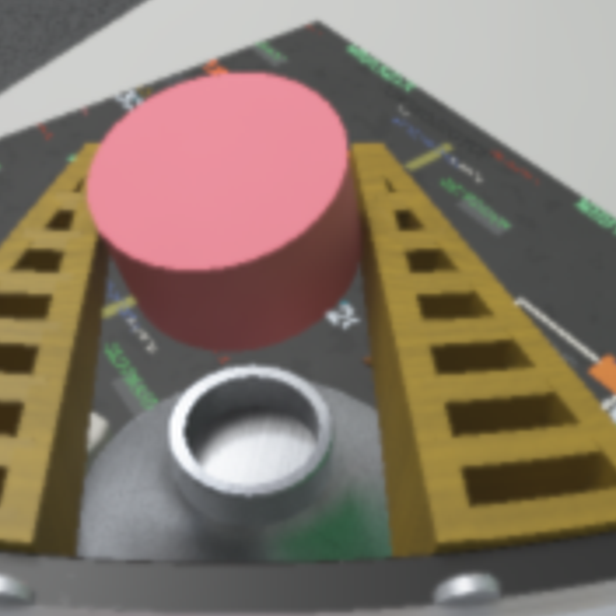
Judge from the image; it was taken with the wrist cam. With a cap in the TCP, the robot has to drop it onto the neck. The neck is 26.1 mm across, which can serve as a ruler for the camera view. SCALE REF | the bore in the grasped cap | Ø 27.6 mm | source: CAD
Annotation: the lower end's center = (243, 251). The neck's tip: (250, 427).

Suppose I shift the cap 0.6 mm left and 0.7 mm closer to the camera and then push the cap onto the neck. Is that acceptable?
Not yet. Swing the cap's top 9 degrees right and 7 degrees farther from the camera, pivoting on its lower end. Then make that move, and push it straight on.
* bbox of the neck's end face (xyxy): [171, 366, 331, 494]
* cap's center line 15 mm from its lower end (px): (218, 173)
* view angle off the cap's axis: 39 degrees
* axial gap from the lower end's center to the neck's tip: 39.2 mm
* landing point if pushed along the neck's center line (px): (254, 423)
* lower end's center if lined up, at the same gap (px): (239, 255)
